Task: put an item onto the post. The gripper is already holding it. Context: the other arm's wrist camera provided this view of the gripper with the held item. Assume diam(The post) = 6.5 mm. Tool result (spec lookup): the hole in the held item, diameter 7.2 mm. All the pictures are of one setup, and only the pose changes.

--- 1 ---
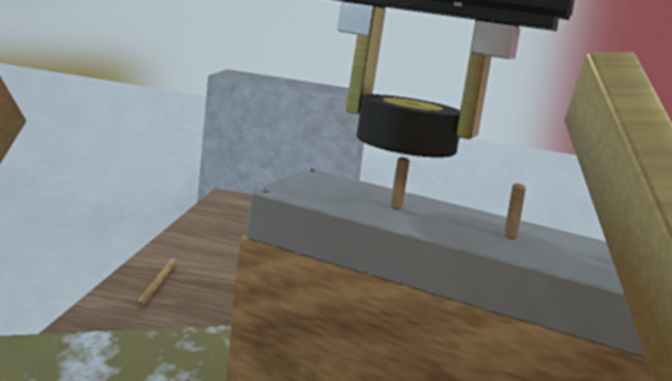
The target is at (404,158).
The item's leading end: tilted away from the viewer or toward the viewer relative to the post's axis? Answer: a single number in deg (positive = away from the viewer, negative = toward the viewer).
0
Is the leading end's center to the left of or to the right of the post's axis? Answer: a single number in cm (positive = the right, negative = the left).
0.00
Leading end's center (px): (406,144)
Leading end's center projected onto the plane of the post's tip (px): (404,158)

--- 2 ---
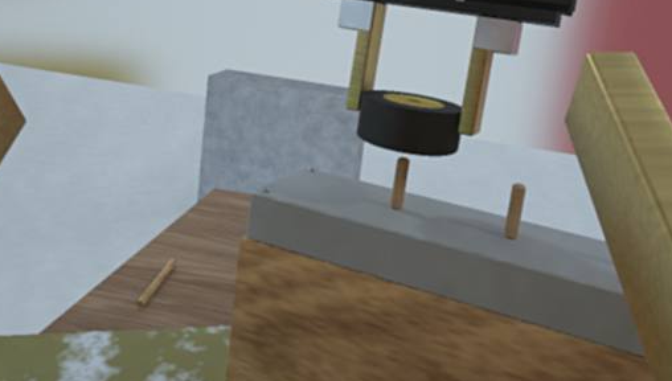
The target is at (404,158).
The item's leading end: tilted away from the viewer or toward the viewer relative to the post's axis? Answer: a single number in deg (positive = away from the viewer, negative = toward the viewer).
2
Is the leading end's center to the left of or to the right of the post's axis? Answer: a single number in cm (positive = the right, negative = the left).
0.01
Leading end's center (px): (406,141)
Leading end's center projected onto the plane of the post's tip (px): (404,159)

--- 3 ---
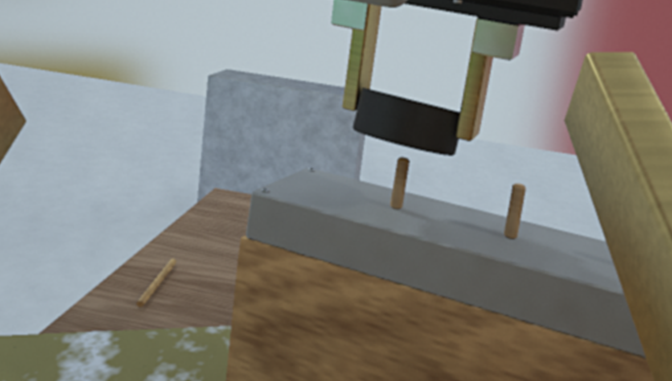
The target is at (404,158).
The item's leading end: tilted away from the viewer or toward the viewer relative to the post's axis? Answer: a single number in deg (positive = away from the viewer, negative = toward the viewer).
-7
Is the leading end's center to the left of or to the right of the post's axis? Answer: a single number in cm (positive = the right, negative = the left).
-0.17
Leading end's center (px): (403,142)
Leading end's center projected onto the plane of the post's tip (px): (399,161)

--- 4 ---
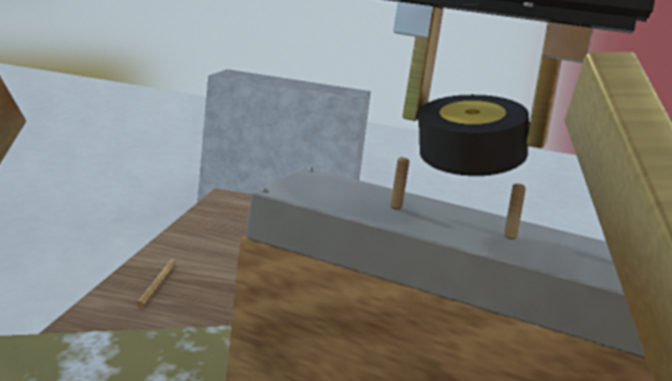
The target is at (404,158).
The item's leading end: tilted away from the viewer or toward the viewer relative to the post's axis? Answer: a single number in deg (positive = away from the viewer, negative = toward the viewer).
14
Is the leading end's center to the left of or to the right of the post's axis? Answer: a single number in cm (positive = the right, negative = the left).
3.26
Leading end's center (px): (472,152)
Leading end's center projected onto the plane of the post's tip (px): (469,174)
